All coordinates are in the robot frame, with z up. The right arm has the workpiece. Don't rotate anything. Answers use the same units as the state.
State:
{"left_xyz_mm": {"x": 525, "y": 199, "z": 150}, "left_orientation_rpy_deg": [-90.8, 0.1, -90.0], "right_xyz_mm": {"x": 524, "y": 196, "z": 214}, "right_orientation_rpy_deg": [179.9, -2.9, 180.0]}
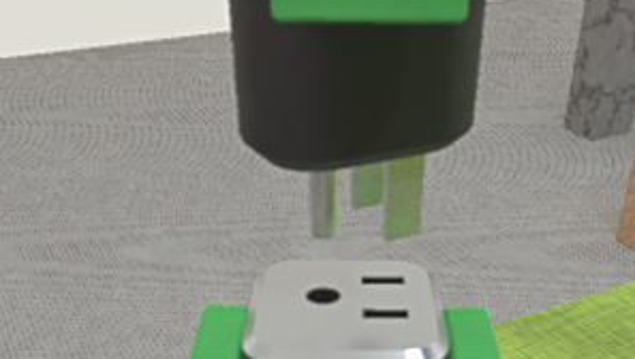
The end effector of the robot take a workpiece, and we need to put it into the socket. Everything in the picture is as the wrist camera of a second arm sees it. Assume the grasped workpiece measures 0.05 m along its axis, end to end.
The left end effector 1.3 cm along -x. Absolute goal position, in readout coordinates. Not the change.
{"x": 512, "y": 199, "z": 150}
